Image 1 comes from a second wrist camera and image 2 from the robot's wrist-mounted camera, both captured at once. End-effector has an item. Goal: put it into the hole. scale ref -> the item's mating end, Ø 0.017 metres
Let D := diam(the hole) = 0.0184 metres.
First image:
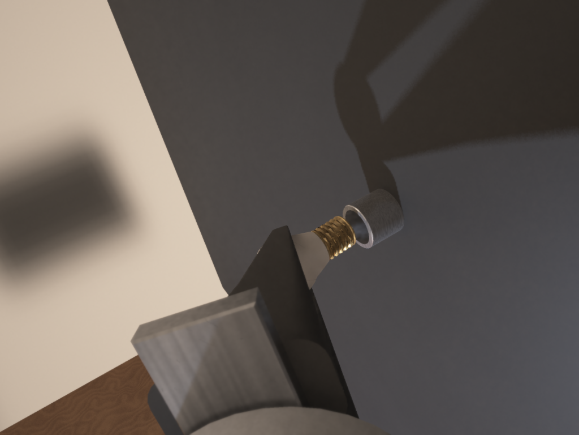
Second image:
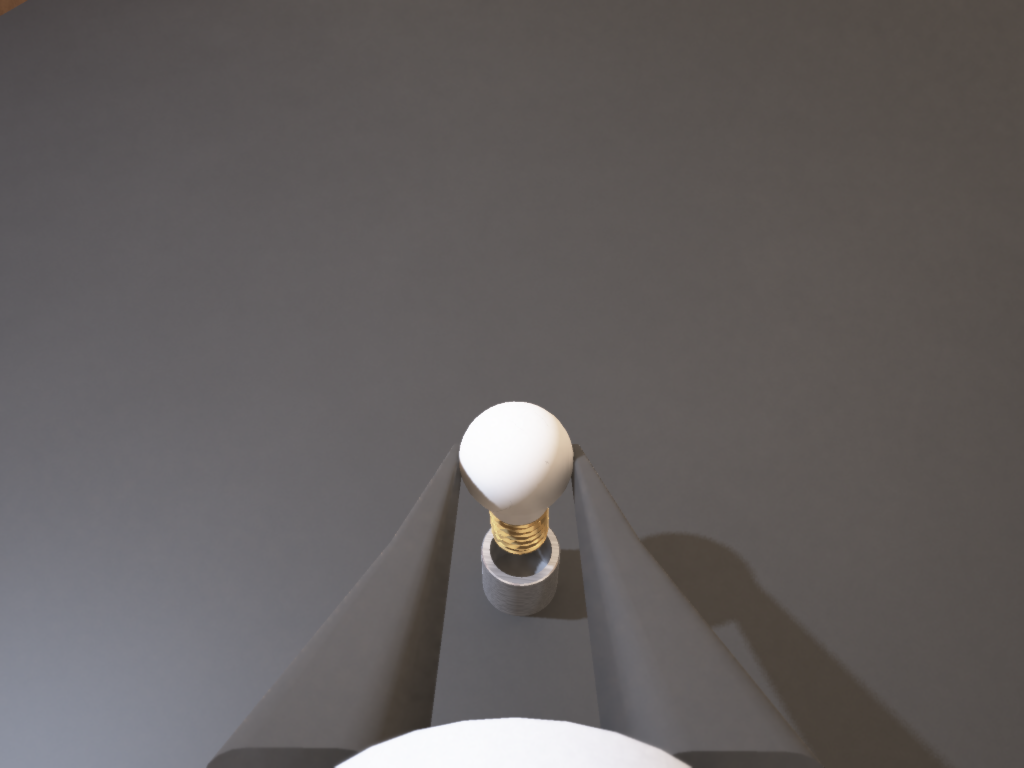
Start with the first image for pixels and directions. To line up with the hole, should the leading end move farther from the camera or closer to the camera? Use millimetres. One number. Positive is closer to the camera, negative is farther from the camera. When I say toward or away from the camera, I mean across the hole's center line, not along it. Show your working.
The first image: leading end at (346, 230), hole at (356, 227)
The second image: leading end at (520, 530), hole at (520, 549)
Let g be the gap along the axis, d the offset away from the first image's camera, and s the offset downward in the first image
s ≈ -1.4 mm
In the first image it looks 5.2 mm out along the axis: 0.9 g + 0.44 d = 5.2
In the second image it looks 5.4 mm out along the axis: 0.51 g + 0.77 d - 0.39 s = 5.4
Solving: g = 4.0 mm, d = 3.7 mm
Answer: 3.7

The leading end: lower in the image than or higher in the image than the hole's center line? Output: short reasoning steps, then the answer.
Leading end at (346, 230), hole at (356, 227)
Gap along the axis ≈ 4.1 mm
Pushed straight in, it lands at (352, 226)
Its miss has a component of 2.8 px up in the image
Scale that way ≈ 2.06 px/mm
Offset = 2.8 / 2.06 = 1.4 mm
Answer: Higher

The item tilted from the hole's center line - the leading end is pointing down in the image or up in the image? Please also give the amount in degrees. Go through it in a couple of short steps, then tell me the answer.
Leading end at (346, 230)
20 mm back along its center line: (313, 250)
If it were straight, that would be at (312, 248)
The difference has a component of 2.0 px down in the image
At about 2.11 px/mm, that's 2.0 / 2.11 = 0.9 mm
Its rear end leans asin(0.9 / 20) = 3° that way, so its leading end points up in the image
Answer: 3 deg up

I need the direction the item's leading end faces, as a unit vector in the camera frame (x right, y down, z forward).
[0.82, -0.47, 0.32]

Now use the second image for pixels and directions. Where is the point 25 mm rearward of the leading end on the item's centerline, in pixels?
(517, 482)

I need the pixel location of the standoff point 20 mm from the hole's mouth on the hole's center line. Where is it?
(522, 511)

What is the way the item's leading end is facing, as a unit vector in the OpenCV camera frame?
[0.04, 0.67, 0.74]

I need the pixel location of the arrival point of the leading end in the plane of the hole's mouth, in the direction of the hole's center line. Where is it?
(519, 537)
